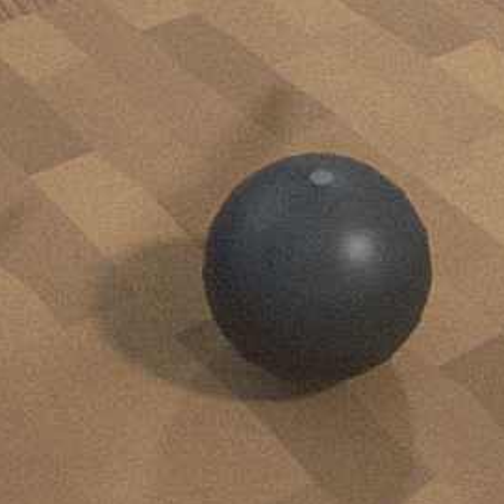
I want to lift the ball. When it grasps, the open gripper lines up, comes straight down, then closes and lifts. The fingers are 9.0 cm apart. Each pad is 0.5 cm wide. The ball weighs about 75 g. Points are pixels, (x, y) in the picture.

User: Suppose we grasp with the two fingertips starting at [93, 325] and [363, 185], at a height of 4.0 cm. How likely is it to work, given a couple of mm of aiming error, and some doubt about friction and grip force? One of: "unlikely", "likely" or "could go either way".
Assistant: could go either way
